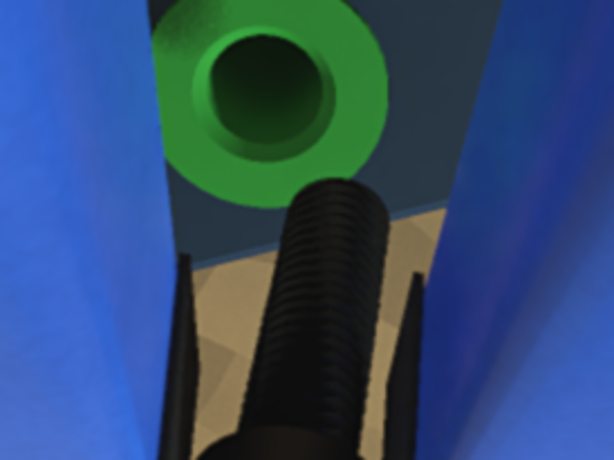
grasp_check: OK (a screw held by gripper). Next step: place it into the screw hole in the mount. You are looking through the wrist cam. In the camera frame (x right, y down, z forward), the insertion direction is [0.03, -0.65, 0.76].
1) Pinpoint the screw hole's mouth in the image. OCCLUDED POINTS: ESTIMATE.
(264, 96)

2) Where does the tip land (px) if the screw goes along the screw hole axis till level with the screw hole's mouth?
(341, 160)

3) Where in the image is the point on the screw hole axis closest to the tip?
(256, 153)

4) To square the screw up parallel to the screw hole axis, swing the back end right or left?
Right

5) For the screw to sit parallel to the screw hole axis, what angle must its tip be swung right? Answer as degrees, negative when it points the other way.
-4

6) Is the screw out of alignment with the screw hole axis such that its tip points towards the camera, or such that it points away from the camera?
Towards

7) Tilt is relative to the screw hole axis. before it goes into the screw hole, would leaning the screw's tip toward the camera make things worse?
yes

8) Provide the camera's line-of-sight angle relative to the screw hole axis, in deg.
25 degrees

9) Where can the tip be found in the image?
(338, 219)

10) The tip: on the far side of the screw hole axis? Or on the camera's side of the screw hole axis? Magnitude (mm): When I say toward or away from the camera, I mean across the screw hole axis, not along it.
Far side, 5.9 mm

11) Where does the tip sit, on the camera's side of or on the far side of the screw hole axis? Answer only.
Far side

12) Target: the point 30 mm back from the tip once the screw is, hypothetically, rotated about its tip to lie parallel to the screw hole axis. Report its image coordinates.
(330, 415)
